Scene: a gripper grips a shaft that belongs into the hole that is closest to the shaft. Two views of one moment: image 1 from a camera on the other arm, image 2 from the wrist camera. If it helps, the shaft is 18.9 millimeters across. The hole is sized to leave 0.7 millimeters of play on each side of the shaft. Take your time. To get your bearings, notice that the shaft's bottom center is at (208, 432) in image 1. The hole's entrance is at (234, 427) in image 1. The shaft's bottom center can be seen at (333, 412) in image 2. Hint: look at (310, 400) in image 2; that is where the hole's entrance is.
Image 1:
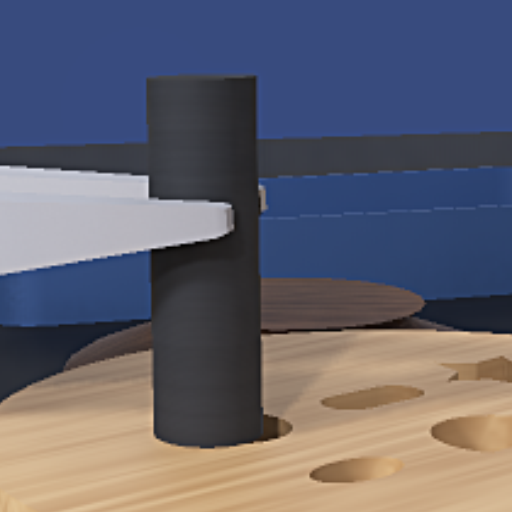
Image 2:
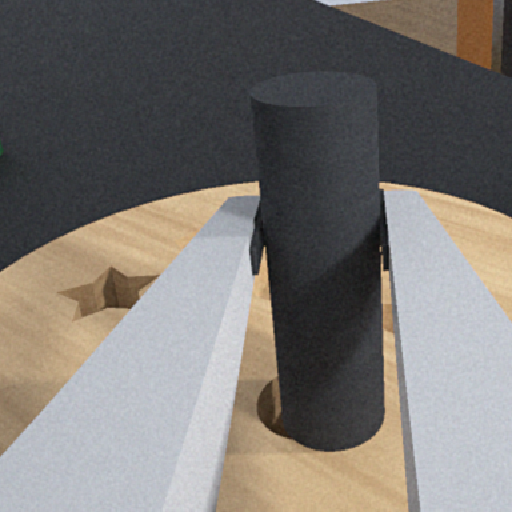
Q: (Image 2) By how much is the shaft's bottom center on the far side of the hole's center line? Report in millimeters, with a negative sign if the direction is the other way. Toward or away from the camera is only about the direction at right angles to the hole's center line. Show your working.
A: Image 2: bottom at (333, 412), hole at (310, 400)
Image 1: bottom at (208, 432), hole at (234, 427)
Let g be the gap along the axis, d the offset away from image 2's camera, and s the offset to the right in image 2
s ≈ 4.2 mm
In image 2 it looks -2.5 mm out along the axis: 0.76 g + 0.65 d - 0.01 s = -2.5
In image 1 it looks -4.6 mm across the axis (right is positive): 0.99 d - 0.15 s = -4.6
Solving: g = 0.2 mm, d = -4.0 mm
Final answer: -4.0

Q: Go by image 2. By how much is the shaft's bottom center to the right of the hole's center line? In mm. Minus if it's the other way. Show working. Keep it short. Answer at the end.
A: Bottom at (333, 412), hole at (310, 400)
Gap along the axis ≈ 0.2 mm
Pushed straight in, it lands at (333, 413)
Its miss has a component of 22.4 px right
Scale that way ≈ 5.37 px/mm
Offset = 22.4 / 5.37 = 4.2 mm
Final answer: 4.2
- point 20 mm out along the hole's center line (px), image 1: (232, 314)
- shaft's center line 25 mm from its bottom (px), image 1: (205, 289)
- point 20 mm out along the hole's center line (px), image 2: (303, 311)
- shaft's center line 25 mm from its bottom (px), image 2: (326, 297)
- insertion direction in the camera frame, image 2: [0.04, 0.92, 0.39]
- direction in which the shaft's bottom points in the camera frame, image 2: [0.04, 0.92, 0.39]
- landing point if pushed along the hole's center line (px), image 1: (208, 433)

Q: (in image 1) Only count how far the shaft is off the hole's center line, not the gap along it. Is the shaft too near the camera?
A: Yes

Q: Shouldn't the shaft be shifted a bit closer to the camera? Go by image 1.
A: No
